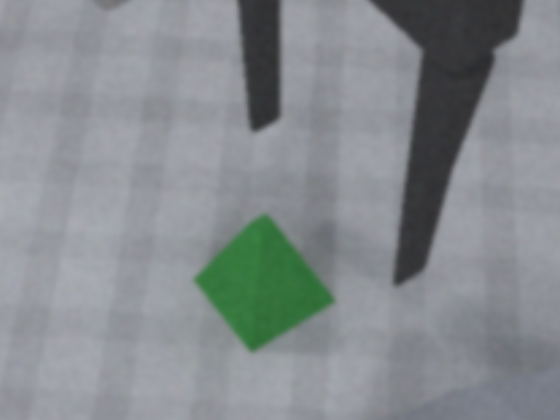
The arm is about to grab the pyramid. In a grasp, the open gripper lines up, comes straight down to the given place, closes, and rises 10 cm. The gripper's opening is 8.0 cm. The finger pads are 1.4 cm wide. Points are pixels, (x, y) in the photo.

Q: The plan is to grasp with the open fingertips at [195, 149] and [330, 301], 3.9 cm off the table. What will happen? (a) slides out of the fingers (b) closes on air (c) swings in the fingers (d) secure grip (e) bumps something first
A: d
